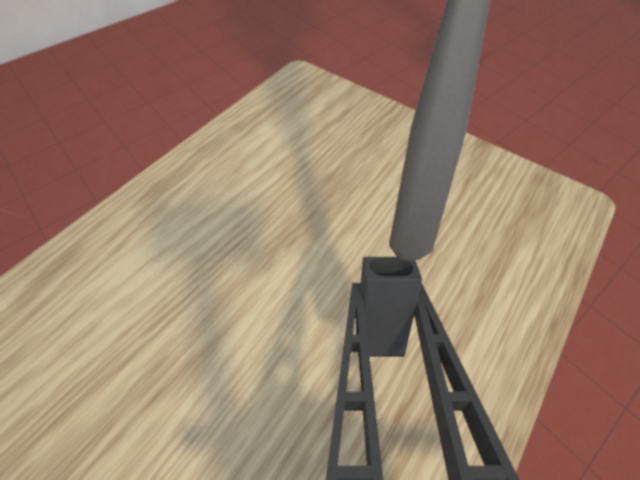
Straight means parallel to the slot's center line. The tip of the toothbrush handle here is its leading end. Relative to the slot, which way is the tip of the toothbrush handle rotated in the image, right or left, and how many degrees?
Left, 2.0 degrees
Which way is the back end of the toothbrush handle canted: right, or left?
It's canted right.
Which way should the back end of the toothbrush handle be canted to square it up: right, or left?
It should be canted left.
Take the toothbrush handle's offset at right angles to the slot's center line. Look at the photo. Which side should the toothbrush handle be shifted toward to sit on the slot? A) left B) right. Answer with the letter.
A
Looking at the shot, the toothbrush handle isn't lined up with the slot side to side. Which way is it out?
Right
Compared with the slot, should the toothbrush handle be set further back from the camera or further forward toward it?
Further back
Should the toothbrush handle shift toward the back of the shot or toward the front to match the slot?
Toward the back
